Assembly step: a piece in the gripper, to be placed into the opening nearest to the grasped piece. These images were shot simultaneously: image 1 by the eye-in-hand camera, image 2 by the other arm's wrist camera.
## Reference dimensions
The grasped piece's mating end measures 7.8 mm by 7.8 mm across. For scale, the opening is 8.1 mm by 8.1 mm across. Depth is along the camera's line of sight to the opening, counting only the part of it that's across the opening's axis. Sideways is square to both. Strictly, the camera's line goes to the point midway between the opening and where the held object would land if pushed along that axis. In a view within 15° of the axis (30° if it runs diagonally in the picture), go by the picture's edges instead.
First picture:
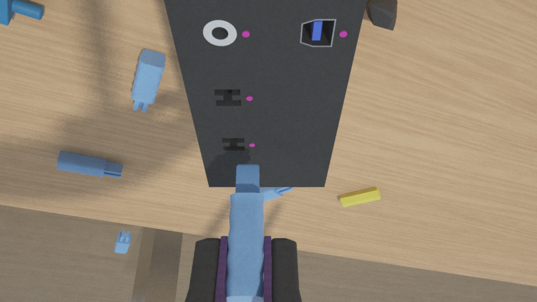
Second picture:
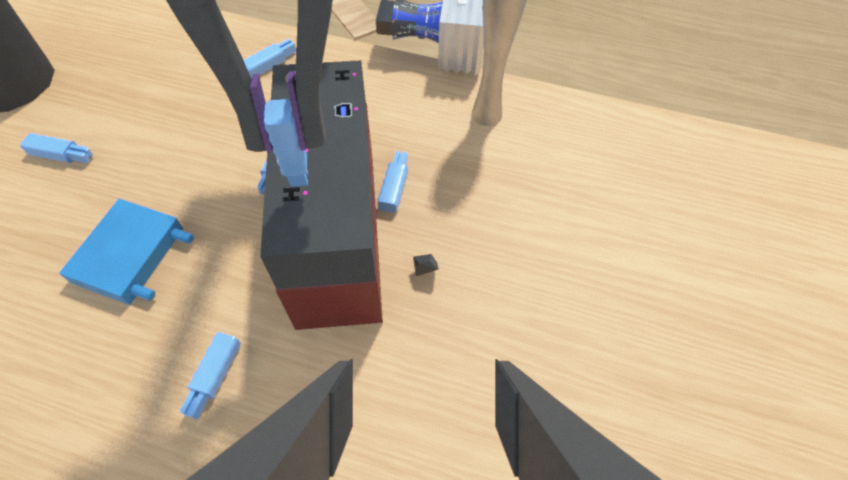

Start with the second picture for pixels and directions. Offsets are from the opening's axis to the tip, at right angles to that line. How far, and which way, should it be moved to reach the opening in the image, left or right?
5.6 mm left
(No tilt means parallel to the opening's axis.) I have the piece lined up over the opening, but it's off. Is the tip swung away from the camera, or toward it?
Away from the camera.
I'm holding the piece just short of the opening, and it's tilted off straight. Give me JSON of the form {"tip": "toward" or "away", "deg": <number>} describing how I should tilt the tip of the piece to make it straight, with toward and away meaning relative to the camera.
{"tip": "toward", "deg": 2}
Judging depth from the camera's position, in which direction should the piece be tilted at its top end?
Away from the camera's position
